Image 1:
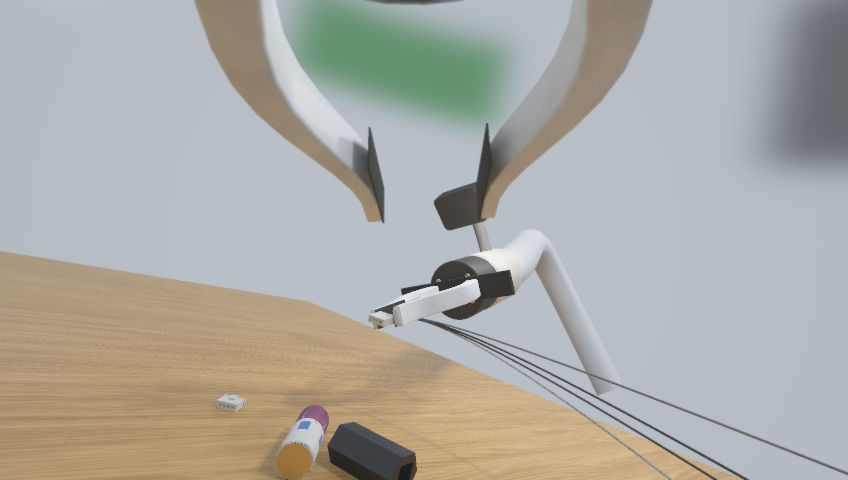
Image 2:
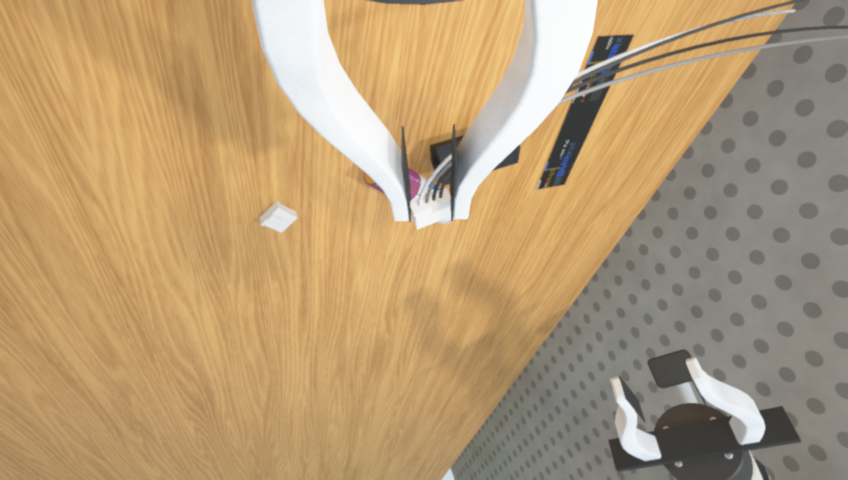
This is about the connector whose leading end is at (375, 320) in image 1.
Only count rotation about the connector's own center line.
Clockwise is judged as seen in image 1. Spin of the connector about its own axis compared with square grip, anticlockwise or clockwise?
Clockwise
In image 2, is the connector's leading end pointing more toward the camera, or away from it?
Away
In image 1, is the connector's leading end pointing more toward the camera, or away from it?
Toward
